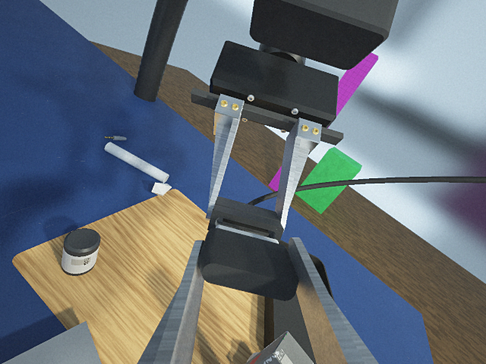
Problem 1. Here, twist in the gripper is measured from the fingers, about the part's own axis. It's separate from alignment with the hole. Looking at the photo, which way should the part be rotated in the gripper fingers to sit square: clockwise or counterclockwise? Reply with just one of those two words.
counterclockwise
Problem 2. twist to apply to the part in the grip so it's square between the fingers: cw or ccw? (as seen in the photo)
ccw
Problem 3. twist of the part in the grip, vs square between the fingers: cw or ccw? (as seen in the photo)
cw
